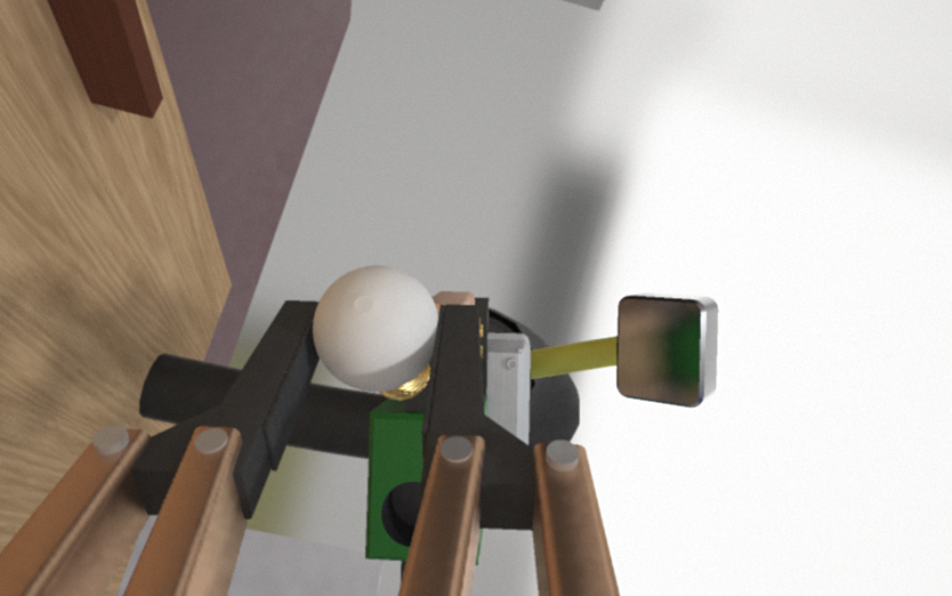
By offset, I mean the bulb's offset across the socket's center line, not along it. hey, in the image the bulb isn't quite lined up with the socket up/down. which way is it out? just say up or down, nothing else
up

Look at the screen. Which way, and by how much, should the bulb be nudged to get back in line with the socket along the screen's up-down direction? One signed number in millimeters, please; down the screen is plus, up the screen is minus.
+33 mm

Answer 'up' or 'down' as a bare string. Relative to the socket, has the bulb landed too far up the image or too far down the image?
up

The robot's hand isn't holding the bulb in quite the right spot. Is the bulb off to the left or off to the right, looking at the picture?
It's off to the left.

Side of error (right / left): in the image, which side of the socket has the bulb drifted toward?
Left

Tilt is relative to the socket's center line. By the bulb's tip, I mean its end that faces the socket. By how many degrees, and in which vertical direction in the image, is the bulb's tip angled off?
23° down
